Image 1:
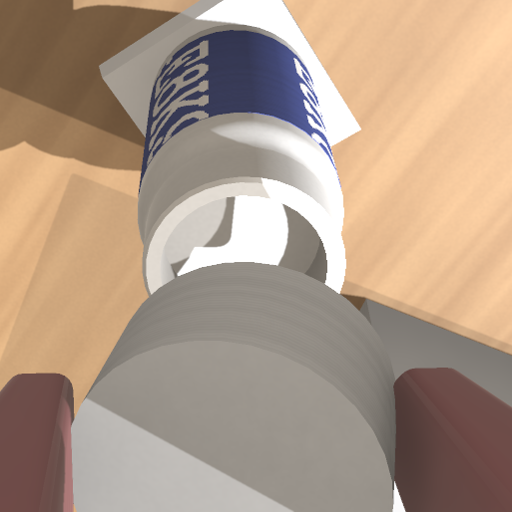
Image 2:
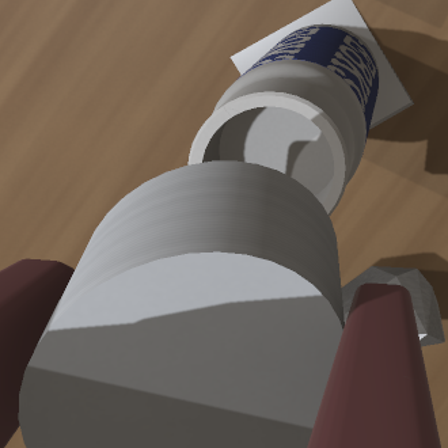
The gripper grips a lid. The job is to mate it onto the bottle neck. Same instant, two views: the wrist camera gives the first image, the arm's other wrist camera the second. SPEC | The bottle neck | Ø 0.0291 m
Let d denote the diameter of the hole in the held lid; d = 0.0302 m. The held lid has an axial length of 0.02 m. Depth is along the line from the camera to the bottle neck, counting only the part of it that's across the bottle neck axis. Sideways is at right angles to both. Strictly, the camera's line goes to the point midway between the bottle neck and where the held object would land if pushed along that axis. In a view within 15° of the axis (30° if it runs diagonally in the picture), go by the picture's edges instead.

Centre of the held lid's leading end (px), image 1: (251, 390)
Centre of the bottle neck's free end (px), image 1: (243, 270)
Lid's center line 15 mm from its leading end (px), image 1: (230, 461)
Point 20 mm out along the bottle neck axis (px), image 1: (248, 350)
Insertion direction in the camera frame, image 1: [0.07, -0.49, 0.87]
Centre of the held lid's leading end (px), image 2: (216, 269)
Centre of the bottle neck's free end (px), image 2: (268, 169)
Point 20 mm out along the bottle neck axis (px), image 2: (238, 220)
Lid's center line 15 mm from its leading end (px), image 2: (200, 353)
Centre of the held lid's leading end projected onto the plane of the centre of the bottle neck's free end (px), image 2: (268, 179)
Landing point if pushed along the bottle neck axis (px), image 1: (243, 259)
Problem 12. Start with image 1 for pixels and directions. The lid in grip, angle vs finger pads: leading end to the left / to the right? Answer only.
Right
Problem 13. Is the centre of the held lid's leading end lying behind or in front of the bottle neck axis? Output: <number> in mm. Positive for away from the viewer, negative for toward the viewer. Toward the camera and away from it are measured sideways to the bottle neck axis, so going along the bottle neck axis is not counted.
-2
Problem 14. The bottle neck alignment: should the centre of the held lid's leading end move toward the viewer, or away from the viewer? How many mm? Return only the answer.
Away, 2 mm
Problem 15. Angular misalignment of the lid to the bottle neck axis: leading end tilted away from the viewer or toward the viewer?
Away
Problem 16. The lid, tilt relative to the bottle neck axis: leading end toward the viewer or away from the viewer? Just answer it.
Away
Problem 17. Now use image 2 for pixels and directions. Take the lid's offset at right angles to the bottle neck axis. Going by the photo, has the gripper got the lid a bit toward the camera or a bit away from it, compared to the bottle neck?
A bit away from the camera, 2 mm.
